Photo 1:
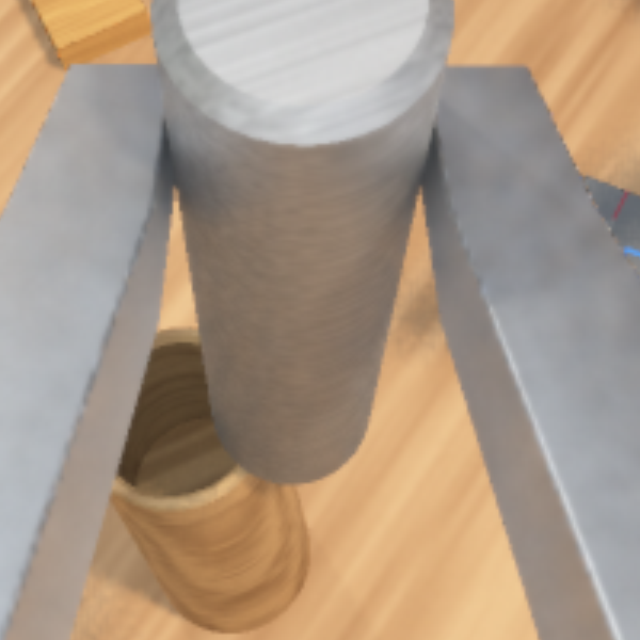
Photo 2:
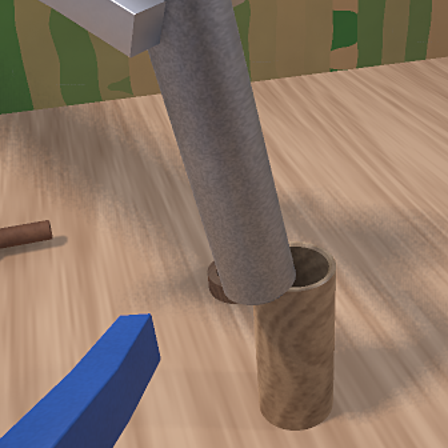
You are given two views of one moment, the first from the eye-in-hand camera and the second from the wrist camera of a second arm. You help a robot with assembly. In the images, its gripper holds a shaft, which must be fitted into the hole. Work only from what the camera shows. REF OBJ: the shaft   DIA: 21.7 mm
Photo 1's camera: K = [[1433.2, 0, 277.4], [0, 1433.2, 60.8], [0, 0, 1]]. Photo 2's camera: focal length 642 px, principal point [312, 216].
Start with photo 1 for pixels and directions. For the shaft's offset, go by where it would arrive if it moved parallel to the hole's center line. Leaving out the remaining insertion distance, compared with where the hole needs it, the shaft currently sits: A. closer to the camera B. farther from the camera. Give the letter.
A
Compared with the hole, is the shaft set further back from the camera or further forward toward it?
Further forward
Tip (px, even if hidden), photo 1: [291, 407]
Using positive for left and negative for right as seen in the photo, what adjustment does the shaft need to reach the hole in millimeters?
+15.3 mm
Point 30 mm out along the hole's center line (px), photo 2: [291, 179]
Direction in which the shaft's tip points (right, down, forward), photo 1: [0.00, 0.48, 0.88]
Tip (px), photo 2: [261, 285]
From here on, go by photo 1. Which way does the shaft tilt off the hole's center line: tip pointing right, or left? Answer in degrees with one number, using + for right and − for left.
-3
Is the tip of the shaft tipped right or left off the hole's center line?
Left
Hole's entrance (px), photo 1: [176, 414]
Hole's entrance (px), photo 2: [293, 264]
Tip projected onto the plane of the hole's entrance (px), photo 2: [261, 290]
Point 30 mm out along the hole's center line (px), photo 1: [135, 317]
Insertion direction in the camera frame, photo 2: [0.00, 0.86, 0.52]
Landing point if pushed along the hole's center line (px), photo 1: [292, 412]
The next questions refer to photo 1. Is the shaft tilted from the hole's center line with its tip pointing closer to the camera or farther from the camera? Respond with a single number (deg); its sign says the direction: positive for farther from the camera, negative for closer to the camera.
9
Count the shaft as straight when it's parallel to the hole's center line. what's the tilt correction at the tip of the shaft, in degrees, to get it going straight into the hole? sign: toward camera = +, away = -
+9°
